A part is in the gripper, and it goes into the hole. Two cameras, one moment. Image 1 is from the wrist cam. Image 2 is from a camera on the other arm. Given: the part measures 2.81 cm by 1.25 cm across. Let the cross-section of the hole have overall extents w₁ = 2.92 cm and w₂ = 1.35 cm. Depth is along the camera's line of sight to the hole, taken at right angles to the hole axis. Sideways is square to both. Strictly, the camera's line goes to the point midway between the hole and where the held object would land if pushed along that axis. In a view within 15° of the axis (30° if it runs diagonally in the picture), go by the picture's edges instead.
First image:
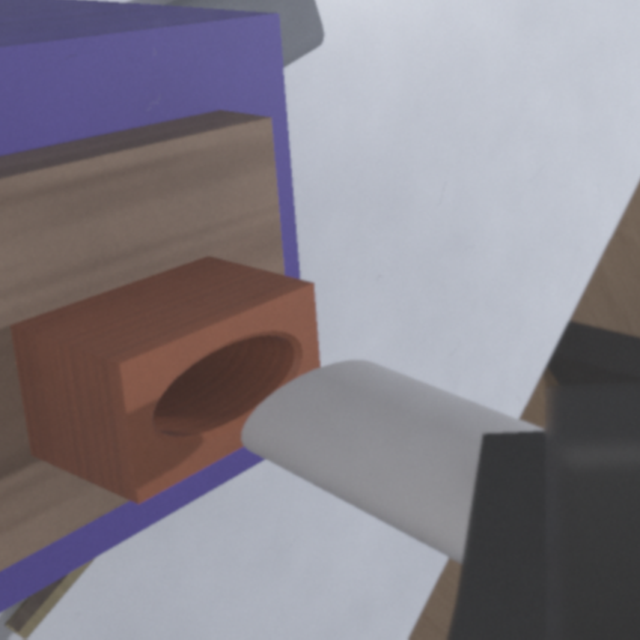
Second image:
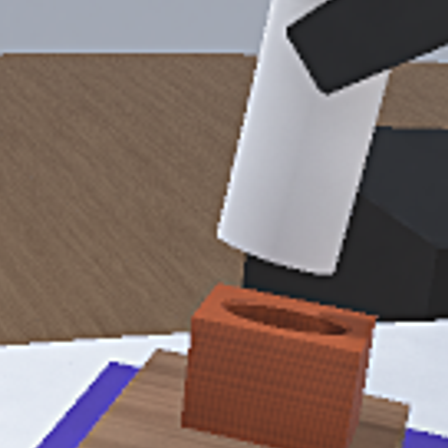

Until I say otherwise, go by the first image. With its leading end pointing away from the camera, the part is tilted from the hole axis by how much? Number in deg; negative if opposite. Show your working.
If it were straight, the part would be seen about 49° from end-on
It's seen about 42° from end-on
Its rear end leans 49 - 42 = 7° toward the camera, so its leading end points away from the camera
=> 7

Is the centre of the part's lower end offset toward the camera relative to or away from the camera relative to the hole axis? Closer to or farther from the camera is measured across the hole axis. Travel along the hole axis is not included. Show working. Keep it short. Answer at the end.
The first image: leading end at [316, 405], hole at [232, 385]
The second image: leading end at [275, 252], hole at [286, 316]
Let g be the gap along the axis, d the offset away from the first image's camera, and s the offset downward in the first image
s ≈ -1.3 mm
In the first image it looks 13.5 mm out along the axis: 0.7 g + 0.71 d = 13.5
In the second image it looks -4.4 mm across the axis (right is positive): -0.7 d + 0.72 s = -4.4
Solving: g = 14.3 mm, d = 4.9 mm
=> Away

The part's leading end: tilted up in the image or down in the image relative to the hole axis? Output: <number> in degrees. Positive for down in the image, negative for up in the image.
-4

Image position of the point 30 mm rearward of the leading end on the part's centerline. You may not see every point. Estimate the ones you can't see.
[445, 464]

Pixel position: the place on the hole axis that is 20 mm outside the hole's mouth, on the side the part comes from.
[321, 415]

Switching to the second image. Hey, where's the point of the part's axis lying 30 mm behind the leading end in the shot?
[307, 130]

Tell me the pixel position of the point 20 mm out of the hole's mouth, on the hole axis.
[296, 234]

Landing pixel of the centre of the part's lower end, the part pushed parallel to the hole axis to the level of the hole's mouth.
[268, 309]

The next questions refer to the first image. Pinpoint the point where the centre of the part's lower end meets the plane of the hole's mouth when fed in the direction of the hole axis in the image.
[256, 385]

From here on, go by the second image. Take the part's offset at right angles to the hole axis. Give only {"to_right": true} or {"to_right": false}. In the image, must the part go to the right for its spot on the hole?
{"to_right": true}

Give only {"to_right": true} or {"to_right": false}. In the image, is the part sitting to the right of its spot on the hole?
{"to_right": false}
